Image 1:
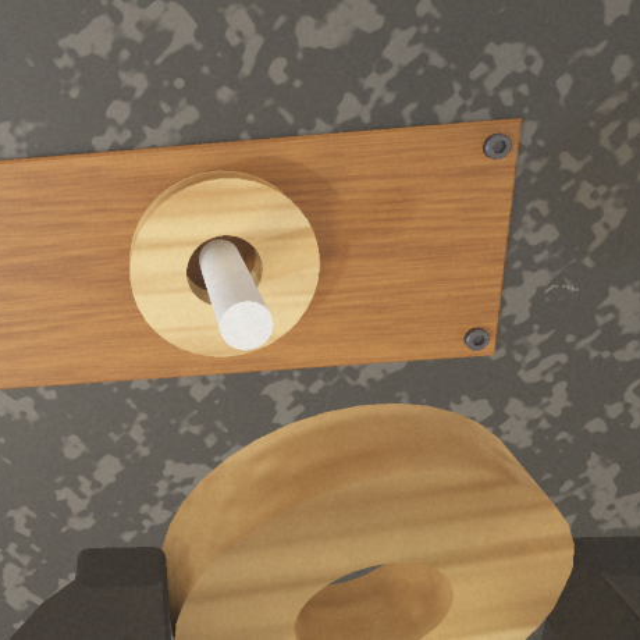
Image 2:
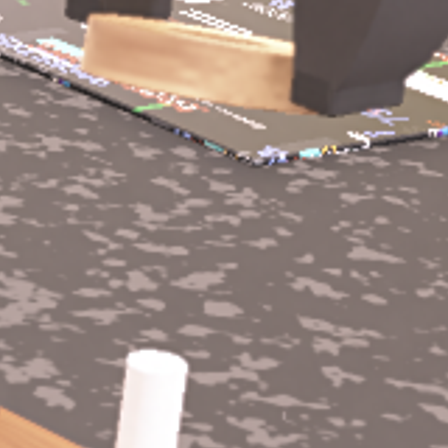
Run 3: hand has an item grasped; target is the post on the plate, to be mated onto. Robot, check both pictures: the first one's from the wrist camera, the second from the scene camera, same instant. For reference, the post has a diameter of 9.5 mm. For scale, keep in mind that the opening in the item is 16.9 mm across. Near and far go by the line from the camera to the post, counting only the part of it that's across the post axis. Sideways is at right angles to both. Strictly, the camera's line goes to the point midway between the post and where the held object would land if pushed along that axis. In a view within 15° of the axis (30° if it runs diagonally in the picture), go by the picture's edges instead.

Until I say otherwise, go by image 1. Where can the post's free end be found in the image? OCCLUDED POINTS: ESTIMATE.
(246, 325)

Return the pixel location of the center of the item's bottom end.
(339, 539)

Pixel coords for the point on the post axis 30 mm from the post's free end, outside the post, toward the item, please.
(284, 418)

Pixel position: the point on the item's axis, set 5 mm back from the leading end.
(357, 579)

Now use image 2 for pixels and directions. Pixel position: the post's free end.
(157, 362)

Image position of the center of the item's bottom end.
(207, 91)

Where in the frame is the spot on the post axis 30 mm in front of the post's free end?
(180, 192)

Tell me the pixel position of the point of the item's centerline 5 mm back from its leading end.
(213, 61)

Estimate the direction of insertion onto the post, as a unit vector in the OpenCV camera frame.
[-0.05, 0.93, 0.36]

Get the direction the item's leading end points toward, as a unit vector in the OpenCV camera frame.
[-0.15, 0.97, 0.17]

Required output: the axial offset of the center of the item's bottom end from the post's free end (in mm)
45.4

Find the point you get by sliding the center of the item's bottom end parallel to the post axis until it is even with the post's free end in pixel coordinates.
(171, 349)

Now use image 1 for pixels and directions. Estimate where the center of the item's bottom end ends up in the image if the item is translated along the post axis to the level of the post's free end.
(263, 357)

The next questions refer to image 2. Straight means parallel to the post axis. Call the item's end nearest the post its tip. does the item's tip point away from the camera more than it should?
no

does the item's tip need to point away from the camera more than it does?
yes

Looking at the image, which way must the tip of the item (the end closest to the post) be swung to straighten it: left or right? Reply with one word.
right

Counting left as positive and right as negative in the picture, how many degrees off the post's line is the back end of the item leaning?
-3°

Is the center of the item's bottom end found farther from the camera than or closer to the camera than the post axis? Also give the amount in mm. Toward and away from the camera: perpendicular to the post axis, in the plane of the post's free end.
7.0 mm farther

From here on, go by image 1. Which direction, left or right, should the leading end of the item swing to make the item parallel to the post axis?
Right

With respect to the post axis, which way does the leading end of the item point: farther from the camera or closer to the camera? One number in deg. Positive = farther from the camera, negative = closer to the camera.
-12

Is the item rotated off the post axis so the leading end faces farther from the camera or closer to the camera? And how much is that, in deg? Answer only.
12° closer
